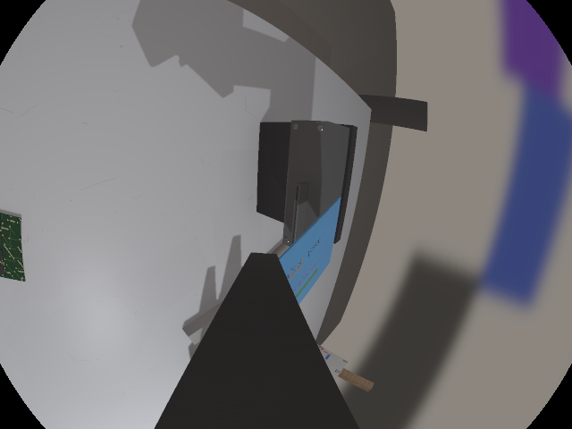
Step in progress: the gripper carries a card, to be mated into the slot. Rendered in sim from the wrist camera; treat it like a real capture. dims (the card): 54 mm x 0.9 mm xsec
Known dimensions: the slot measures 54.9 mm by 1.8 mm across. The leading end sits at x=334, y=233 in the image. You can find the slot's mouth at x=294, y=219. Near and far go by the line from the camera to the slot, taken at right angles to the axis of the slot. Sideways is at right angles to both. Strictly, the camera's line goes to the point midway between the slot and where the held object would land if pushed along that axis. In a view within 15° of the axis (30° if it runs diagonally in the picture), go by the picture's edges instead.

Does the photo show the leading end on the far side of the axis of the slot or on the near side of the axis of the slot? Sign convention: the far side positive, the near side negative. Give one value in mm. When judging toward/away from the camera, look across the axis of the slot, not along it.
-31.3
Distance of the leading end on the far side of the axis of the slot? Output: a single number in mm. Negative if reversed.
-31.3
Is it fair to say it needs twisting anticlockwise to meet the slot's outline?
Yes
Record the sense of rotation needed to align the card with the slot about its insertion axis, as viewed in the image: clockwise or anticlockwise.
anticlockwise
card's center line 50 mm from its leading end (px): x=293, y=284
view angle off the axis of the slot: 41°
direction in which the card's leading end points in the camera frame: [0.57, -0.44, 0.70]
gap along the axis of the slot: 6.9 mm
